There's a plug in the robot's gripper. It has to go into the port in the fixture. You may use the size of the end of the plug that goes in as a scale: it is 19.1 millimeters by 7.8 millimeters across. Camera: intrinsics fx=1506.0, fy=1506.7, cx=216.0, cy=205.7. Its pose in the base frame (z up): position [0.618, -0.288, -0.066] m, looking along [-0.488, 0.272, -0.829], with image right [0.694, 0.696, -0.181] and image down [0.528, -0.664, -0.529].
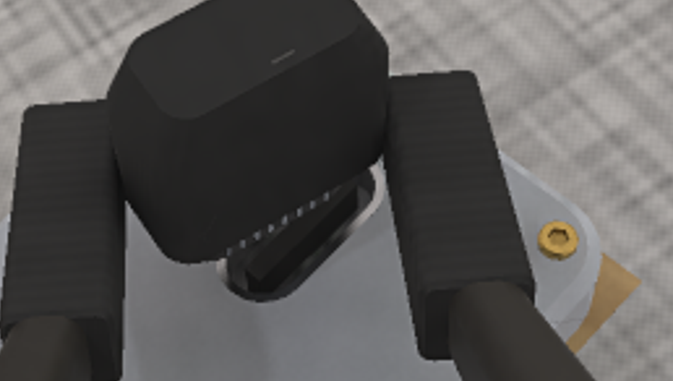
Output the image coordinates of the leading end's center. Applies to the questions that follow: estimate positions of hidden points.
(257, 201)

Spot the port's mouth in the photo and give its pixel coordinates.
(300, 222)

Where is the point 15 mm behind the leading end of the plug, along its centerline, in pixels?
(250, 117)

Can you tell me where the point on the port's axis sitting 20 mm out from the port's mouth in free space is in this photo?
(288, 125)

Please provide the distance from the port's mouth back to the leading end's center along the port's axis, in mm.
9.1

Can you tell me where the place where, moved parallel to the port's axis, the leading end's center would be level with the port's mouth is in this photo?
(264, 242)

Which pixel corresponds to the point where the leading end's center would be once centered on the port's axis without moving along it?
(295, 181)

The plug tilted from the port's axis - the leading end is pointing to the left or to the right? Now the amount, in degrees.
3° left

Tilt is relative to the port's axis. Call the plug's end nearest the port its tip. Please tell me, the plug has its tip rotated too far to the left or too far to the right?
Too far to the left.

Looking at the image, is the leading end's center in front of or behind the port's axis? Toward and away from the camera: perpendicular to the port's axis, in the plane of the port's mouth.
In front

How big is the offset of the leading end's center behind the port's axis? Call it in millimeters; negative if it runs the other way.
-1.7

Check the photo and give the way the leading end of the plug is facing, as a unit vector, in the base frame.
[-0.10, -0.06, -0.99]

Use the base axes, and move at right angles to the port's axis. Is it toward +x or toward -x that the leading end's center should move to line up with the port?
+x

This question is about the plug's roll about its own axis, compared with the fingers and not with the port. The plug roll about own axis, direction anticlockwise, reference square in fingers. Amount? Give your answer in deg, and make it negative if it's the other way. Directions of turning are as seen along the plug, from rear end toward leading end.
28

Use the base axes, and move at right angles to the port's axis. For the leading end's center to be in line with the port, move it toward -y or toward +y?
+y

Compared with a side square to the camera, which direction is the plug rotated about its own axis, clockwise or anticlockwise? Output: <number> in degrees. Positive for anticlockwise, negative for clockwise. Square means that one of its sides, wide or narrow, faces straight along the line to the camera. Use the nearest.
28

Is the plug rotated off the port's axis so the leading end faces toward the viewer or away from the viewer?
Toward

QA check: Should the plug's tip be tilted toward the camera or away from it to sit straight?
The tip should be tilted 2° away from the camera.

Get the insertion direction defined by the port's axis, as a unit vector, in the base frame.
[-0.10, 0.00, -0.99]

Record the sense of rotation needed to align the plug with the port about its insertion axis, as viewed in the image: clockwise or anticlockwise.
anticlockwise
